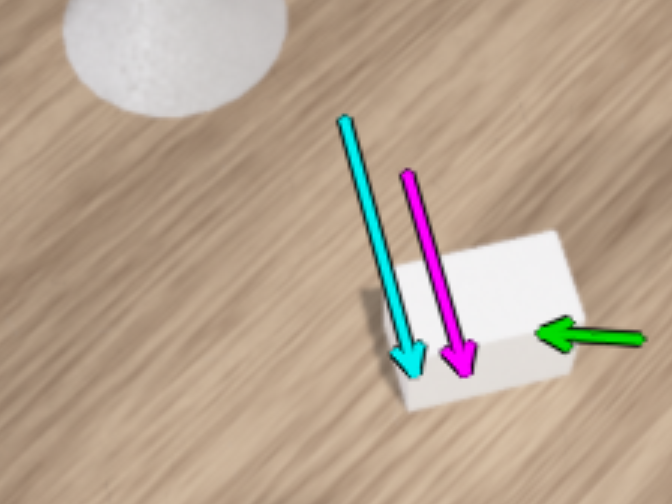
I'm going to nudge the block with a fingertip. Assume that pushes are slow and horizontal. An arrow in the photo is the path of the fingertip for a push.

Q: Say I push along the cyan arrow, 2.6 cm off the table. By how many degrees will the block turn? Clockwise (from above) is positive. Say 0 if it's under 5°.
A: -60
